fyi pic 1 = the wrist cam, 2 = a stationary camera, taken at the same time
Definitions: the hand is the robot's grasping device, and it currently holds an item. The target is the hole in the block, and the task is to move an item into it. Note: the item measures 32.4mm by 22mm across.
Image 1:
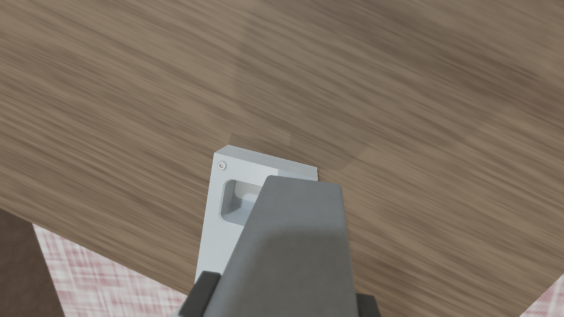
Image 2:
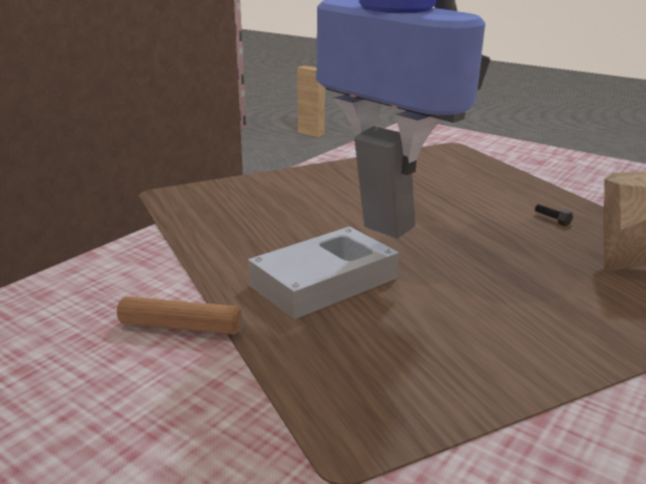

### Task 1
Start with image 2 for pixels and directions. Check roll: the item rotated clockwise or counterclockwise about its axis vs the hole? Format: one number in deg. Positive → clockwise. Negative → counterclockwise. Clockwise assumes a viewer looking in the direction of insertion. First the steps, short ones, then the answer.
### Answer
Across its tip, its midline runs from (373, 221) to (406, 232)
Matched to the hole, that would run from (375, 220) to (404, 233)
So it's rolled about 8° counterclockwise
Answer: -8
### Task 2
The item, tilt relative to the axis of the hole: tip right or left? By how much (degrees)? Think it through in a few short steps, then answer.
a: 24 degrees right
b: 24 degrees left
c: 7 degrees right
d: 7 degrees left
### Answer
Tip at (389, 226)
50 mm back along its center line: (384, 163)
If it were straight, that would be at (393, 160)
The difference has a component of 9.5 px left
At about 1.48 px/mm, that's 9.5 / 1.48 = 6.4 mm
Its tail end leans asin(6.4 / 50) = 7° that way, so its tip points right
Answer: c
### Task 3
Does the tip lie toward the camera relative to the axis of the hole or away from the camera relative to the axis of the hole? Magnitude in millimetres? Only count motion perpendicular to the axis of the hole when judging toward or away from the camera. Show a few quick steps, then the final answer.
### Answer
Image 2: tip at (389, 226), hole at (345, 247)
Image 1: tip at (301, 199), hole at (253, 208)
Let g be the gap along the axis, d the offset away from image 2's camera, and s the offset to the right in image 2
s ≈ 31.1 mm
In image 2 it looks 15.6 mm out along the axis: 0.9 g + 0.44 d - 0.02 s = 15.6
In image 1 it looks 16.9 mm across the axis (right is positive): -0.88 d + 0.48 s = 16.9
Solving: g = 19.1 mm, d = -2.2 mm
Answer: 2.2 mm toward
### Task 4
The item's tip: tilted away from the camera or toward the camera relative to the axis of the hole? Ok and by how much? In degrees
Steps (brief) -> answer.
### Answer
Tip at (389, 226)
50 mm back along its center line: (384, 163)
If it were straight, that would be at (393, 160)
The difference has a component of 2.7 px toward the camera
At about 0.48 px/mm, that's 2.7 / 0.48 = 5.6 mm
Its tail end leans asin(5.6 / 50) = 6° that way, so its tip points away from the camera
Answer: 6 degrees away
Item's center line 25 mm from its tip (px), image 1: (295, 240)
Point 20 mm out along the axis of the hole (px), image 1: (243, 228)
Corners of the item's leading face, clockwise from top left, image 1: (269, 175), (339, 185), (332, 222), (267, 212)
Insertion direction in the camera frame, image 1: [0.12, -0.26, 0.96]
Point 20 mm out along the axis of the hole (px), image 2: (346, 222)
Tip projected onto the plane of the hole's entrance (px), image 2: (388, 250)
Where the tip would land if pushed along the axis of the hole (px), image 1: (303, 183)
